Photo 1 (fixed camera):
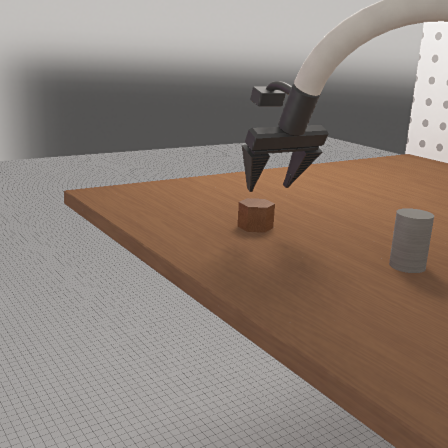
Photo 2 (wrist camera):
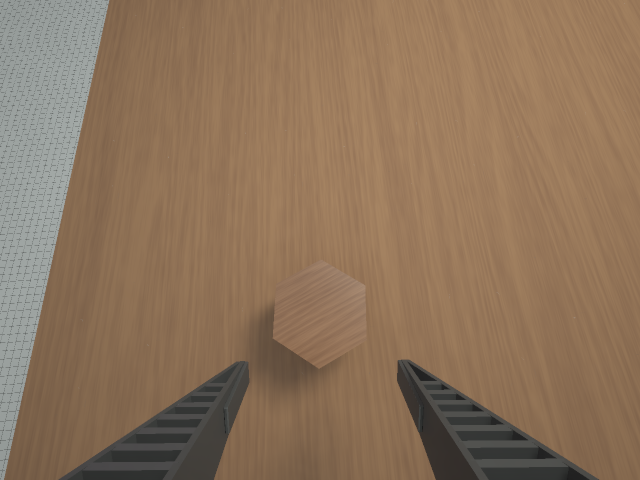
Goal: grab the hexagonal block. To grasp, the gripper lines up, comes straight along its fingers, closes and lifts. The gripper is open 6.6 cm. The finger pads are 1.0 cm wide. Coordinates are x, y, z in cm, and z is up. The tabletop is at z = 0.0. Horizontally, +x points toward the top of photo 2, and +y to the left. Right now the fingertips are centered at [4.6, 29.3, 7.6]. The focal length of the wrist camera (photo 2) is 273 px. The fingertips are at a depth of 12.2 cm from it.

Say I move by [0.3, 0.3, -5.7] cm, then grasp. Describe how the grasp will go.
It slips out as the fingers close.

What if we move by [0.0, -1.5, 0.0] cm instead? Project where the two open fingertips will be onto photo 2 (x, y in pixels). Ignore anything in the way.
[282, 371] and [430, 370]

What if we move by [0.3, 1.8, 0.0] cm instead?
[210, 363] and [357, 362]
